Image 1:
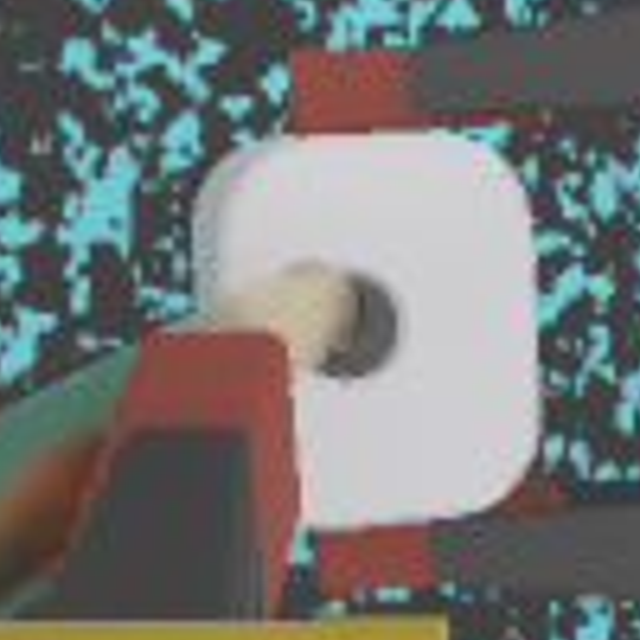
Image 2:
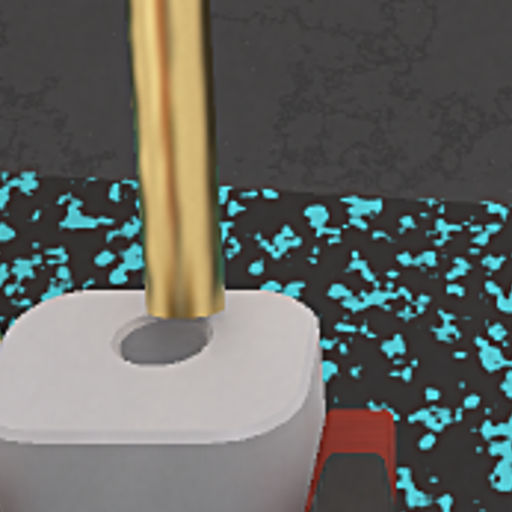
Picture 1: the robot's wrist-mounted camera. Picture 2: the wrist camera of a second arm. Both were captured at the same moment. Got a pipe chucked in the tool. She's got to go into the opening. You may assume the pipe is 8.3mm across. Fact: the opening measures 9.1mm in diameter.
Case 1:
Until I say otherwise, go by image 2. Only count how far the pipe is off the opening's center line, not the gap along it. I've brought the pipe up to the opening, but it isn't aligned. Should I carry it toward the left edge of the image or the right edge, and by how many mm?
The left edge, 2.9 mm
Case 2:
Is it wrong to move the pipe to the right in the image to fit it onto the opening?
Yes
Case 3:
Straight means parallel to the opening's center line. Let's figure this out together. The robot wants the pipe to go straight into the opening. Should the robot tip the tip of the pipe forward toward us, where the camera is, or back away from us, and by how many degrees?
Back away from us, 18 degrees.
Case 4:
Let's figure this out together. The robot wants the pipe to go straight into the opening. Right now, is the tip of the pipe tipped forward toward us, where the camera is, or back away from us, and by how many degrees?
Forward toward us, 18 degrees.
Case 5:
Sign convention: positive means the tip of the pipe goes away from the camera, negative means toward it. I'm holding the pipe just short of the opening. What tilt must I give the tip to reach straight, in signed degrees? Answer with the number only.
18
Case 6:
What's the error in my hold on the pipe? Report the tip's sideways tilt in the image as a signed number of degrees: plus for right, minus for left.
-5°
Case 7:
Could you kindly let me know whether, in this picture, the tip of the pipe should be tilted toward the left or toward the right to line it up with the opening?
The tip should be tilted toward the right.
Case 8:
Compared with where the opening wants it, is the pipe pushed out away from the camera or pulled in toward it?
Pushed out
